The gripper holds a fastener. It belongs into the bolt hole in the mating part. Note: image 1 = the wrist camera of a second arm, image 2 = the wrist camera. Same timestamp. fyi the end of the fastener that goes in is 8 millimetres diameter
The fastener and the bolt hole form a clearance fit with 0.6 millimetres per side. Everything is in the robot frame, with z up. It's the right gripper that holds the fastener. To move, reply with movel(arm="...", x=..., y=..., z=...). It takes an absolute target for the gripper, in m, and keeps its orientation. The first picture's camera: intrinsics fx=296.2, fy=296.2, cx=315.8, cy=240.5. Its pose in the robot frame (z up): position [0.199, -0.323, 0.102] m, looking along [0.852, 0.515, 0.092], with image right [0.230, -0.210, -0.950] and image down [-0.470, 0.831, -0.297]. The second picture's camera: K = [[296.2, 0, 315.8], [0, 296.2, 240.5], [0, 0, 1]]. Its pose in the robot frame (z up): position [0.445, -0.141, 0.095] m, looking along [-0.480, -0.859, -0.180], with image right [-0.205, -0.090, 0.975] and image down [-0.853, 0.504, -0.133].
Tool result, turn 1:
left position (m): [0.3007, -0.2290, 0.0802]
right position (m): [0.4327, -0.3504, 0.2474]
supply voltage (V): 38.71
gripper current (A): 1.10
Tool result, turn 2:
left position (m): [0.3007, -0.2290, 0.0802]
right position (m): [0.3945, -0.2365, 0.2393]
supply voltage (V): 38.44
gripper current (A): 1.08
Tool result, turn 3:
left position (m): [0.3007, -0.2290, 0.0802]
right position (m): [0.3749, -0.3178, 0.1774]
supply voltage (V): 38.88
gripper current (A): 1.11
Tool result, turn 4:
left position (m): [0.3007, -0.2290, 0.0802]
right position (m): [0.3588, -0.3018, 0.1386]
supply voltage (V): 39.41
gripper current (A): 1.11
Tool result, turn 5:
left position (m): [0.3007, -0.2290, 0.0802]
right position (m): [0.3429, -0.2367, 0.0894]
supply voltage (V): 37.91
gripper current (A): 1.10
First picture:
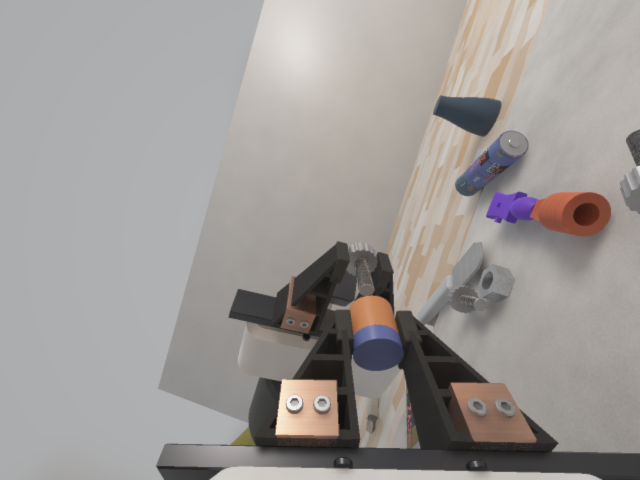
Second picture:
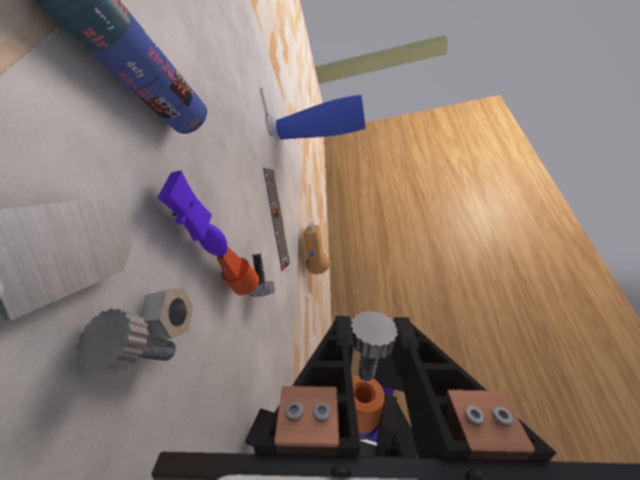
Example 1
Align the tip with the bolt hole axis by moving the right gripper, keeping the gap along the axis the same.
movel(arm="right", x=0.3428, y=-0.2367, z=0.0899)
